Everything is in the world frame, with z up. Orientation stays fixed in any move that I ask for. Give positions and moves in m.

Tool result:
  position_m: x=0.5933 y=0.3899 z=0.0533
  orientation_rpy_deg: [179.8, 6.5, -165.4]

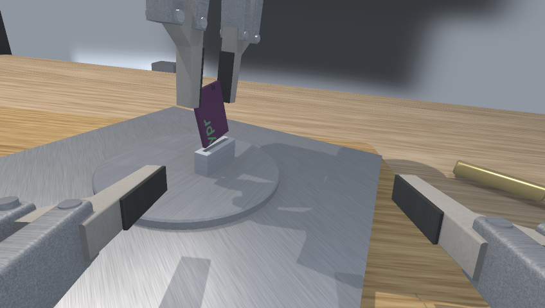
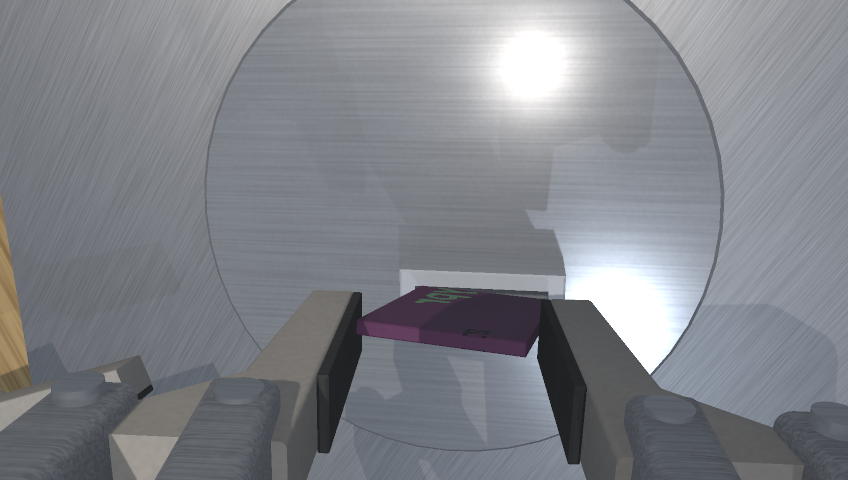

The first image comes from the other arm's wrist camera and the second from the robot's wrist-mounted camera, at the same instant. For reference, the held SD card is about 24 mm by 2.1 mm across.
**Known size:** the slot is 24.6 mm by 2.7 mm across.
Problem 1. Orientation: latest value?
[179.8, 6.5, -165.4]
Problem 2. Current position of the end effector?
x=0.5933 y=0.3899 z=0.0533
